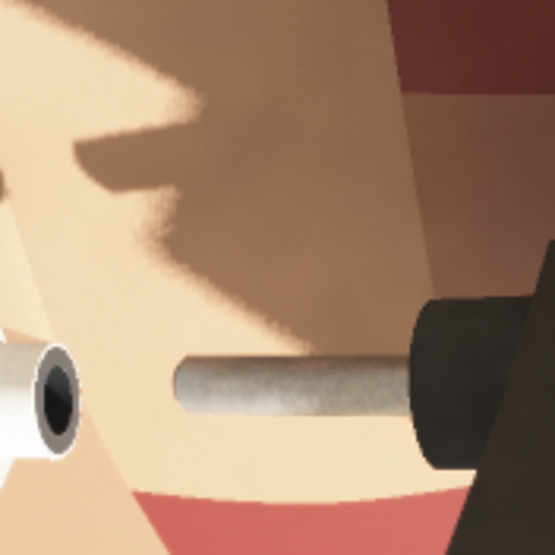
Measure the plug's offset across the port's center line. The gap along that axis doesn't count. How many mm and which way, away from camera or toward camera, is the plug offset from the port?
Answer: 1.8 mm away from the camera.
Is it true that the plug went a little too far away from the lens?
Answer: Yes
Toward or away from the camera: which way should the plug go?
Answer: Toward the camera
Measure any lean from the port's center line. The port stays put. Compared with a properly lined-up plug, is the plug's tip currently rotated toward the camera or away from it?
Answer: The tip is rotated 8° away from the camera.
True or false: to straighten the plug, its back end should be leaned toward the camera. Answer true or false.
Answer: false
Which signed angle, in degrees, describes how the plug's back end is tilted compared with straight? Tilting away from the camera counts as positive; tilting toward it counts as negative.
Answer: -8°
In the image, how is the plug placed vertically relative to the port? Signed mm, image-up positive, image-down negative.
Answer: +1.3 mm
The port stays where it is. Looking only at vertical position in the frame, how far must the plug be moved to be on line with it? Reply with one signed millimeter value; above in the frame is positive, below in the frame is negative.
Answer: -1.3 mm
